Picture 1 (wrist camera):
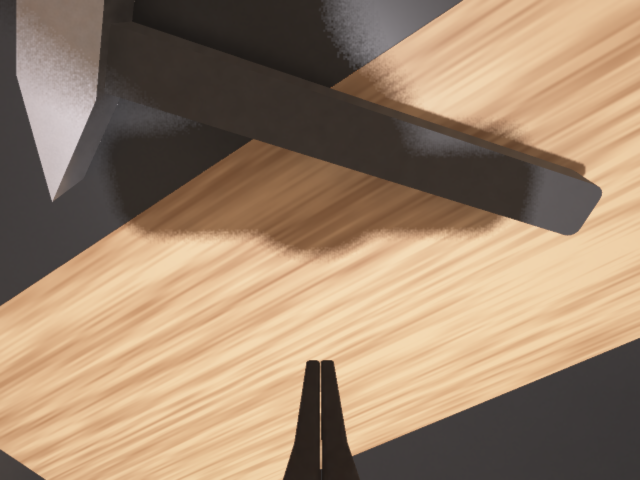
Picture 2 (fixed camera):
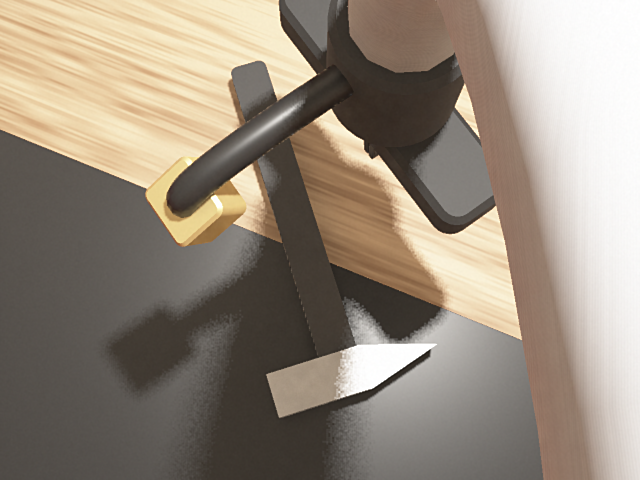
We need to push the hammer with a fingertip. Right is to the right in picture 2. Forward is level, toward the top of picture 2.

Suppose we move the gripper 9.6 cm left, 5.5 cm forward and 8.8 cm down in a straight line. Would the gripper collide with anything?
Yes.
